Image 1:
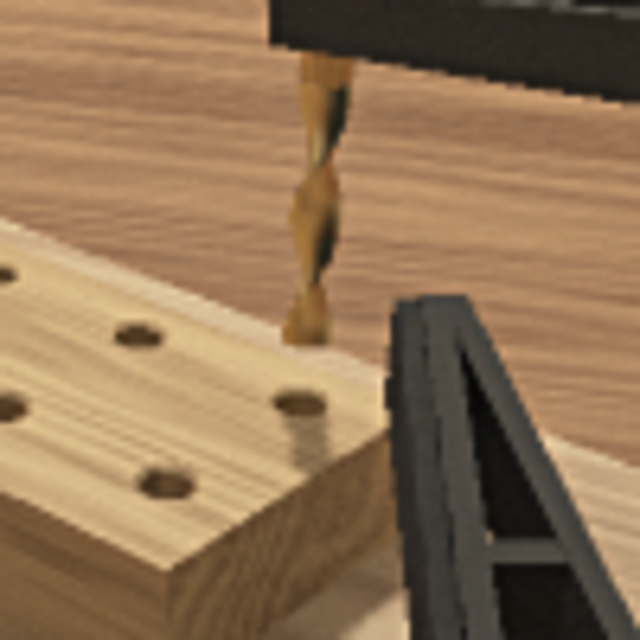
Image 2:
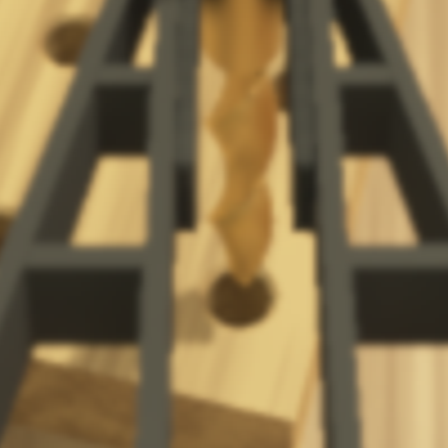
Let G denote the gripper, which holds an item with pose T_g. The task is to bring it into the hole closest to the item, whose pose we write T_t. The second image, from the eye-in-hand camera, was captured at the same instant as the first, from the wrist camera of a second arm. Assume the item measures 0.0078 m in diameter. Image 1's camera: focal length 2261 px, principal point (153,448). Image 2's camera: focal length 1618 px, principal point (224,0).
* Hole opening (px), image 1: (301,401)
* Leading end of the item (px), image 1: (305,343)
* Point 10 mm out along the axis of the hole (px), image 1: (306,342)
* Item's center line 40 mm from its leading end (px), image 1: (325,88)
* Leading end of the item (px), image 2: (240,255)
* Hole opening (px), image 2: (238,295)
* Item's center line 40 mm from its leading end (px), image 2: (241,53)
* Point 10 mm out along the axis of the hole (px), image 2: (239,254)
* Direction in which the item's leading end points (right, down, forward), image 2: [0.00, 0.62, 0.79]
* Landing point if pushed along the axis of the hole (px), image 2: (239,294)
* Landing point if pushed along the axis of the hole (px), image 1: (301,401)

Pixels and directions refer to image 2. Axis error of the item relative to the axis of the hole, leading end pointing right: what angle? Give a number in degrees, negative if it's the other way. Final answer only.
0
